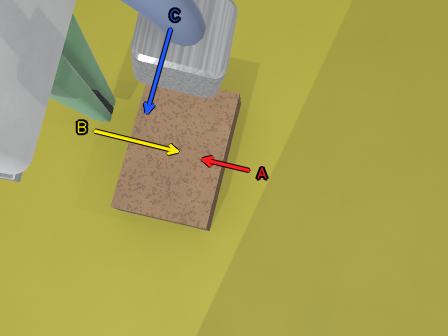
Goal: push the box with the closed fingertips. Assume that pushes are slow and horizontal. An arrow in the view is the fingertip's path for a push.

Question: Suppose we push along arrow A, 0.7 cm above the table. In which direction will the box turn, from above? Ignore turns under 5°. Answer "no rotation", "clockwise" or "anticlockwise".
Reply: no rotation
